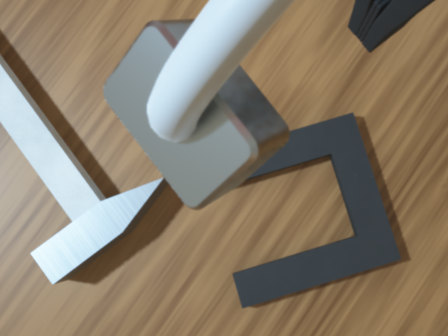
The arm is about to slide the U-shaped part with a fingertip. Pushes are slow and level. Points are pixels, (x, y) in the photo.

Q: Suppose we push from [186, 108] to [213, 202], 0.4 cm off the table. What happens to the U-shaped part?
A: It slides, and turns counterclockwise by about 20° (seen from above).
